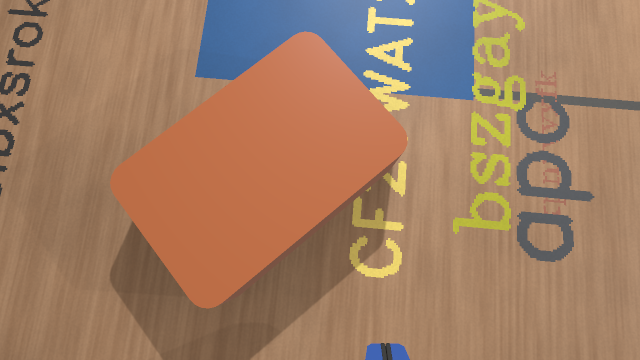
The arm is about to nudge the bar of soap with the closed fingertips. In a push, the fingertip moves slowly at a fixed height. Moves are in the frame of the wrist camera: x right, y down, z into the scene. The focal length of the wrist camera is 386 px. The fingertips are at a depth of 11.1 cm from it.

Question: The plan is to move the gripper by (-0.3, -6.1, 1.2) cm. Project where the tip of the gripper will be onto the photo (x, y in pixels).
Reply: (367, 141)

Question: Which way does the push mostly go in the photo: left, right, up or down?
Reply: up

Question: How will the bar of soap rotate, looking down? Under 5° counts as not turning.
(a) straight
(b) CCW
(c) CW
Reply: b

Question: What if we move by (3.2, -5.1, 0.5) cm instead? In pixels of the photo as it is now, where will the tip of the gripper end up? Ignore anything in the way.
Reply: (485, 171)

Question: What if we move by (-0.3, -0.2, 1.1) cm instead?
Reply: (369, 325)
